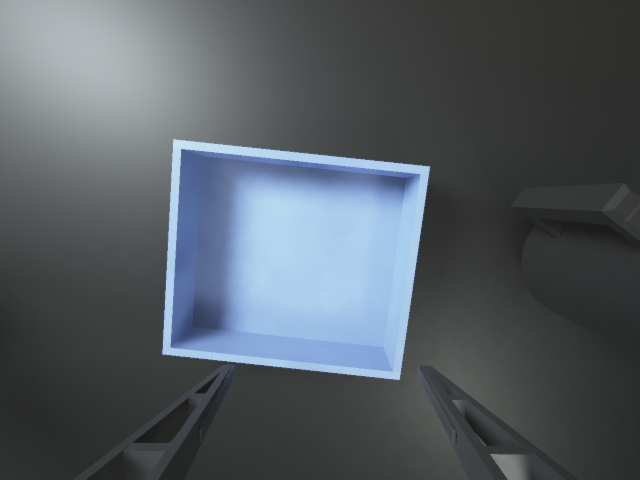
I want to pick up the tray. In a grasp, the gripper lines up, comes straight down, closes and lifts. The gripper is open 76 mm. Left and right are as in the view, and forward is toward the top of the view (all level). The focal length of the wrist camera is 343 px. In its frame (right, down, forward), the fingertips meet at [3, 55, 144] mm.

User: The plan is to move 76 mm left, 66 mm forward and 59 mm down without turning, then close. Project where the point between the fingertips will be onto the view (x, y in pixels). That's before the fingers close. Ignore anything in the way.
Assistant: [192, 207]

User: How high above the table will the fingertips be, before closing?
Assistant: 7 mm

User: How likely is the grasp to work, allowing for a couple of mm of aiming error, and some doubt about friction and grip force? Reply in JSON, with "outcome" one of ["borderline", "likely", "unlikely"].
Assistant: {"outcome": "likely"}

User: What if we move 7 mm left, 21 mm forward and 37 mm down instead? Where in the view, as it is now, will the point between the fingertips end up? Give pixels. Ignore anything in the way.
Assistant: [312, 295]
